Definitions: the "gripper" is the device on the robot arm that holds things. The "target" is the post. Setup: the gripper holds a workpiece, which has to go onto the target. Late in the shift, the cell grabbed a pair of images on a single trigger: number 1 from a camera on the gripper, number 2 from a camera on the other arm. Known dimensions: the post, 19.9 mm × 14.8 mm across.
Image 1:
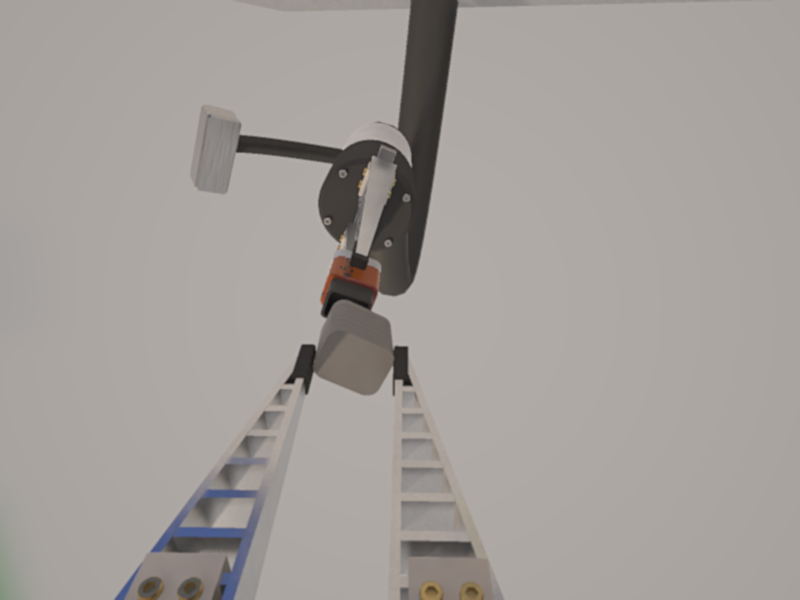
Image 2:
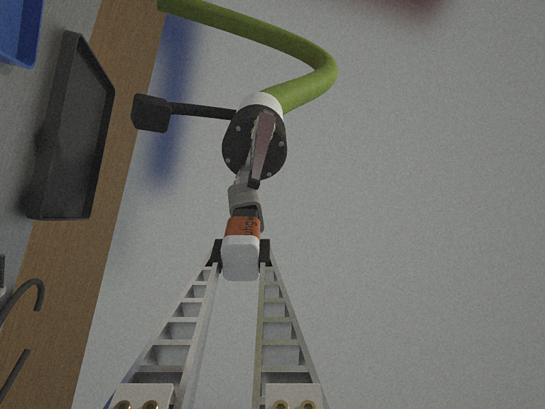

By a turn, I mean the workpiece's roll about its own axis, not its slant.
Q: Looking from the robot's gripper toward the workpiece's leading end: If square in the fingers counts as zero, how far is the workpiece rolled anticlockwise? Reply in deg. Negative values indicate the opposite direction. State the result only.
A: -27

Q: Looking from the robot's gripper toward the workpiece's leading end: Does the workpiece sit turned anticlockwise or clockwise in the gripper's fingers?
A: clockwise
